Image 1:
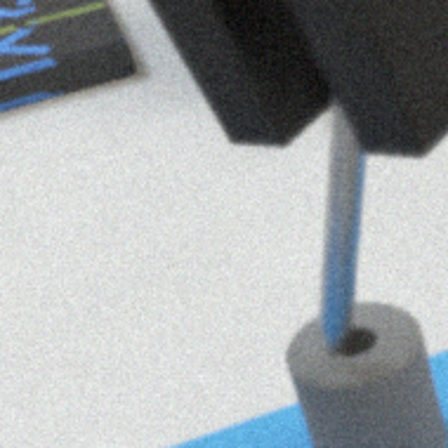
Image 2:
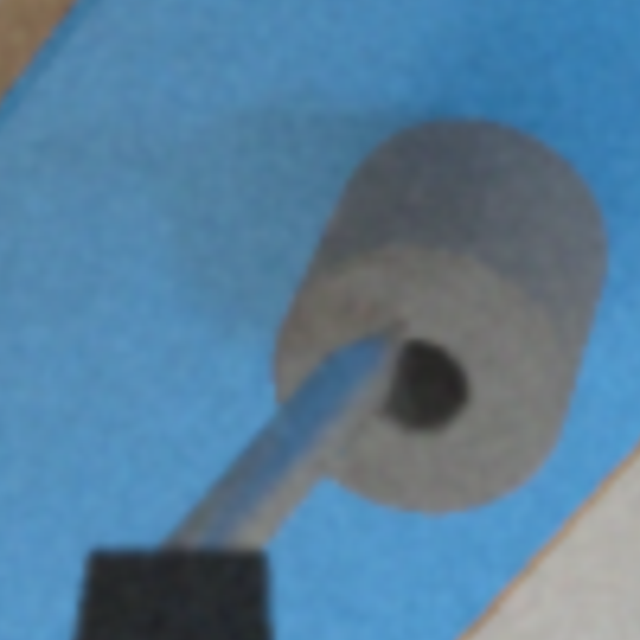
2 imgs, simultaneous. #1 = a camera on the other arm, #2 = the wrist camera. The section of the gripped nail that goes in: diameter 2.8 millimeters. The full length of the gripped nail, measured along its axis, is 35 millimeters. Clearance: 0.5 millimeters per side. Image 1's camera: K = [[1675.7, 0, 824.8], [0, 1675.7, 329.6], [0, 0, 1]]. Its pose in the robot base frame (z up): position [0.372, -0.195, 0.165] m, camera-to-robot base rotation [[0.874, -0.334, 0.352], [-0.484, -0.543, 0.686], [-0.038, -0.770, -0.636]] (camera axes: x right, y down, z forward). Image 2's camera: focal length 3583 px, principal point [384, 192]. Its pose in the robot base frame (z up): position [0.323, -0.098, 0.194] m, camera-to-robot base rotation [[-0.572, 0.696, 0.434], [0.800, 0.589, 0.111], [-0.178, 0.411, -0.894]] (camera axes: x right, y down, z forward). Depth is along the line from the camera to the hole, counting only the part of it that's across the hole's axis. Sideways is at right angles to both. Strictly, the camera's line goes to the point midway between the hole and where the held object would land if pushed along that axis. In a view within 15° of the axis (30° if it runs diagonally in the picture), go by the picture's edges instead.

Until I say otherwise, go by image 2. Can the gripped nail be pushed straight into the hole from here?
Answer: No. Tilt the gripped nail's back end 12.5° to the right and 10.4° toward the viewer, pivoting on its tip. Move the gripped nail 0.14 cm to the right and 0.27 cm away from the viewer. Then slide it straight in.
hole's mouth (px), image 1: [353, 340]
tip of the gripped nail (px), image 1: [332, 356]
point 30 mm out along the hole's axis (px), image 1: [265, 32]
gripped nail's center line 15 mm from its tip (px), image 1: [343, 218]
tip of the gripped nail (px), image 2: [402, 324]
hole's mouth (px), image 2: [417, 387]
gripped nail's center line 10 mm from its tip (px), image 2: [283, 463]
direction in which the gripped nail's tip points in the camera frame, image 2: [0.43, -0.47, 0.77]
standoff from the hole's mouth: 0.08 cm
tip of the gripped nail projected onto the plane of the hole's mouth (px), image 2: [406, 315]
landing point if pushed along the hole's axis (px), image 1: [334, 363]
